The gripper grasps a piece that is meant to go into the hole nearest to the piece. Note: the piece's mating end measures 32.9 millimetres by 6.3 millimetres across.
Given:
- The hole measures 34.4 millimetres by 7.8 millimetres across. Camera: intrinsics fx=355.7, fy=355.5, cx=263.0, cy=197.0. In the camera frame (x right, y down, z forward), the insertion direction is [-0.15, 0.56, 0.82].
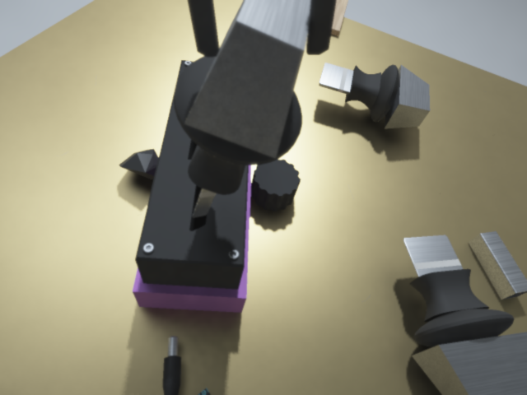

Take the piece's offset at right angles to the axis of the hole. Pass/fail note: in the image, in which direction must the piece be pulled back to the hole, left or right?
Left
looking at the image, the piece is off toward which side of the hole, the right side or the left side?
the right side
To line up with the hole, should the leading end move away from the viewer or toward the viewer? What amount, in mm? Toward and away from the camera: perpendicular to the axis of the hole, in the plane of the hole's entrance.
4 mm away
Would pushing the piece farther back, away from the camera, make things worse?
No
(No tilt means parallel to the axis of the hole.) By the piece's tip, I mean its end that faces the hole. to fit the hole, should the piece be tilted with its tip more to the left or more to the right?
right
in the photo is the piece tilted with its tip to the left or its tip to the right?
left
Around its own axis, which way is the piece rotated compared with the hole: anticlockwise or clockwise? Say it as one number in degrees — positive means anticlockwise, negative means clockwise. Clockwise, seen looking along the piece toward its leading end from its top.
-9.4
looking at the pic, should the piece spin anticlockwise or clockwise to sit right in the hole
anticlockwise
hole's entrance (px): (200, 203)
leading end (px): (206, 193)
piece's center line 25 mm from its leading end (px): (219, 162)
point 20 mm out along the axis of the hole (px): (201, 180)
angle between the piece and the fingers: 20.7 degrees
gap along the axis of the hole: 14 mm
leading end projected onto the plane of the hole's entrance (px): (206, 208)
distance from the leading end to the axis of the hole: 5 mm
